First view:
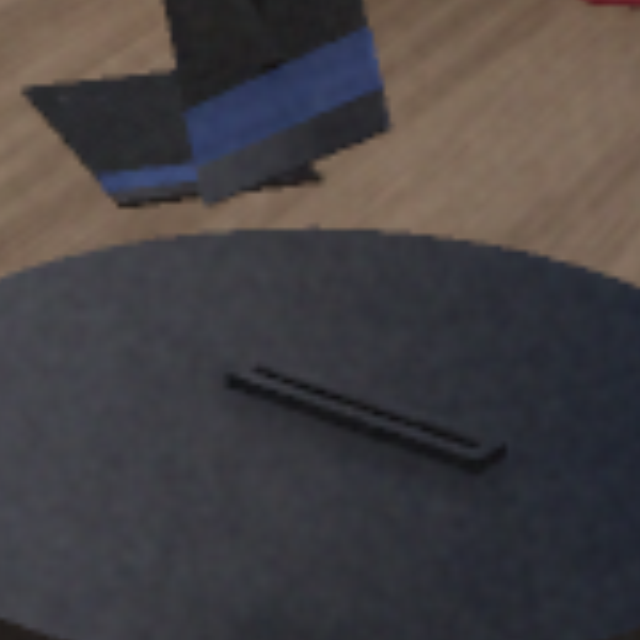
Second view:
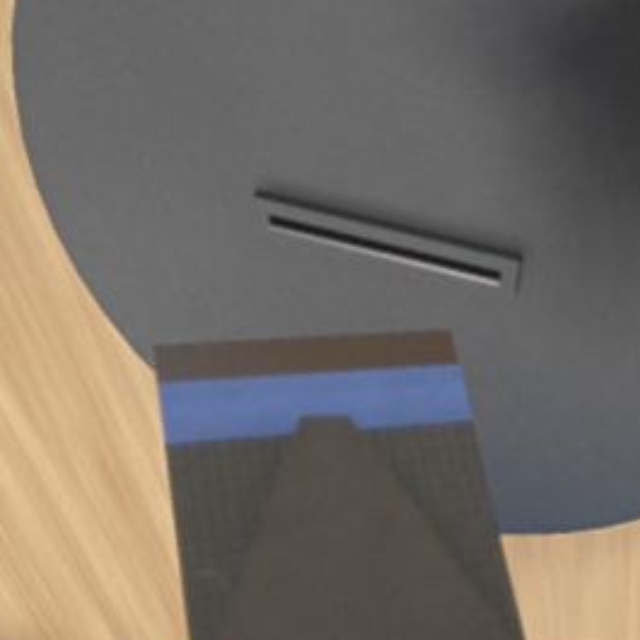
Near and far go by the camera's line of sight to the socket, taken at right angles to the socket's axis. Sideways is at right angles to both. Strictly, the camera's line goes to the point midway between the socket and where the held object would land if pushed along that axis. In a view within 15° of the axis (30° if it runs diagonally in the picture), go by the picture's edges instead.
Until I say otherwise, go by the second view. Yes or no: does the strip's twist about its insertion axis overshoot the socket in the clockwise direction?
Yes
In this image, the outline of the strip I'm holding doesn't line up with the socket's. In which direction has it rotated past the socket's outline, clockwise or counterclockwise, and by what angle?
Clockwise, 9.3°.
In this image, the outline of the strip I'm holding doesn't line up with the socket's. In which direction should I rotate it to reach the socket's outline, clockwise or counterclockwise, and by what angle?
Counterclockwise, 9.3°.
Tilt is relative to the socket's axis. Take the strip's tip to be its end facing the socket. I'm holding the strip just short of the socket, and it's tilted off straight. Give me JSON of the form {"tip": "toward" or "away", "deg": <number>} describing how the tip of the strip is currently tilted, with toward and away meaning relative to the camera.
{"tip": "toward", "deg": 5.7}
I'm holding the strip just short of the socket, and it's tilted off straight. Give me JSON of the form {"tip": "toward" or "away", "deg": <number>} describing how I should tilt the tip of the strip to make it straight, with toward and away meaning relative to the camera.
{"tip": "away", "deg": 5.7}
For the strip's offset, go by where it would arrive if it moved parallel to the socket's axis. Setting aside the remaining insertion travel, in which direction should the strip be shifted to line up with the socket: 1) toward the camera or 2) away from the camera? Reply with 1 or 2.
2
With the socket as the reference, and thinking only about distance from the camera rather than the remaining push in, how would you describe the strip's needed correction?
Further from the camera
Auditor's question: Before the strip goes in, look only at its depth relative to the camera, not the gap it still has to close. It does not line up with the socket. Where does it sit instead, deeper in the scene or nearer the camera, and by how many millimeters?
Nearer the camera, 10.0 mm
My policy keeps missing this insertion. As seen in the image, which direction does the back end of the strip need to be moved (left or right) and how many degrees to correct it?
Left, 34.2 degrees
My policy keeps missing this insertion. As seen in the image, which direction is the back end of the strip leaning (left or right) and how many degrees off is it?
Right, 34.2 degrees
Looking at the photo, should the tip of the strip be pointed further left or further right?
It should be pointed further right.
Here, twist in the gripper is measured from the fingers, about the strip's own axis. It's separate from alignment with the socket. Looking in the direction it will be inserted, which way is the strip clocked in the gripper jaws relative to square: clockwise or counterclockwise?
Clockwise
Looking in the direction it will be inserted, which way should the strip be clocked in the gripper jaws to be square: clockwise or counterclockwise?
Counterclockwise
